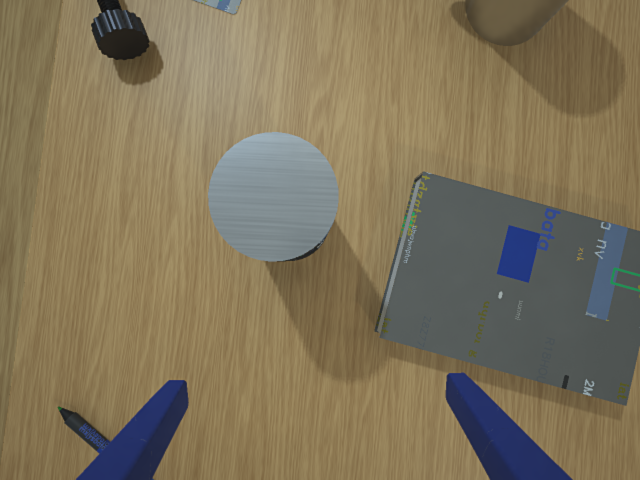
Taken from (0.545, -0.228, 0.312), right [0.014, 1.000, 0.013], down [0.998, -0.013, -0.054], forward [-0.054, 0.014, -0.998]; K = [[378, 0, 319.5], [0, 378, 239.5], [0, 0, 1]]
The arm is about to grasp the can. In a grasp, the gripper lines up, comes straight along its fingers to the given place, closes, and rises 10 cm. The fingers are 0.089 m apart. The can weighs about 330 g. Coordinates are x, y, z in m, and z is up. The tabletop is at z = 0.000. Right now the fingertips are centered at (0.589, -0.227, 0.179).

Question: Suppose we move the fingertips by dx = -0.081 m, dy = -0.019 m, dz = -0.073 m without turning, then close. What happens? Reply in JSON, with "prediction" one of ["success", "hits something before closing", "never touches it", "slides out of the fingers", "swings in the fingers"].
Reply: {"prediction": "success"}

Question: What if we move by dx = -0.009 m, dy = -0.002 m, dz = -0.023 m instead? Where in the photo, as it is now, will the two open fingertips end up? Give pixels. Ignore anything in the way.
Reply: (201, 350) and (419, 344)

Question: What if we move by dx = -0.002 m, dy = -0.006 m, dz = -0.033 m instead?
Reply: (198, 360) and (404, 355)
